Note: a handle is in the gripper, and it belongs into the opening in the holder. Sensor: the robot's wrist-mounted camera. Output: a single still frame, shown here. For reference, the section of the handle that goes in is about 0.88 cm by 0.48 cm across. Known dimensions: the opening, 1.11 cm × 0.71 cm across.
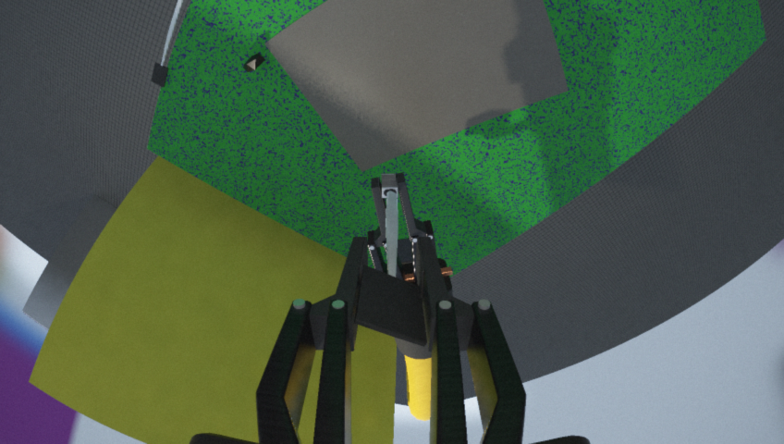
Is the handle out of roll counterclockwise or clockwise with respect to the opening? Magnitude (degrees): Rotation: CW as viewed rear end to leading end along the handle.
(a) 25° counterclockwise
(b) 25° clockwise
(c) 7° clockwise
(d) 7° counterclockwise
b
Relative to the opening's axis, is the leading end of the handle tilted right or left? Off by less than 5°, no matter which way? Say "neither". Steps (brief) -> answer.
Leading end at (392, 193)
50 mm back along its center line: (392, 216)
If it were straight, that would be at (395, 219)
The difference has a component of 3.1 px left
At about 1.44 px/mm, that's 3.1 / 1.44 = 2.2 mm
Its rear end leans asin(2.2 / 50) = 3° that way, so its leading end points right
Answer: neither
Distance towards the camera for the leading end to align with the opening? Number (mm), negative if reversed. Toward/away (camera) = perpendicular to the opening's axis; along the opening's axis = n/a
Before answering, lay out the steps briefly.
Leading end at (392, 193), opening at (390, 192)
Gap along the axis ≈ 4.8 mm
Pushed straight in, it lands at (391, 191)
Its miss has a component of 1.3 px closer to the camera
Scale that way ≈ 1.1 px/mm
Offset = 1.3 / 1.1 = 1.2 mm
Answer: -1.2
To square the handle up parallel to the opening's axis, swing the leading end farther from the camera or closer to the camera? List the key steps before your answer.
Leading end at (392, 193)
50 mm back along its center line: (392, 216)
If it were straight, that would be at (395, 219)
The difference has a component of 2.7 px closer to the camera
At about 1.3 px/mm, that's 2.7 / 1.3 = 2.1 mm
Its rear end leans asin(2.1 / 50) = 2° that way, so its leading end points farther from the camera
Answer: Closer
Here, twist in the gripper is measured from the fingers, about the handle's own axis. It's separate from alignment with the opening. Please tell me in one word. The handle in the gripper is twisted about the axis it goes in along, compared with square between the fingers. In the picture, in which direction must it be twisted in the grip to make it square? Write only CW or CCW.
CCW
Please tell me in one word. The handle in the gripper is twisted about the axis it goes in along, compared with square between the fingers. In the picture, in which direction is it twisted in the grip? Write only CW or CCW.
CW
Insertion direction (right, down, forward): [-0.03, -0.44, 0.90]
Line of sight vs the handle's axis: 19°
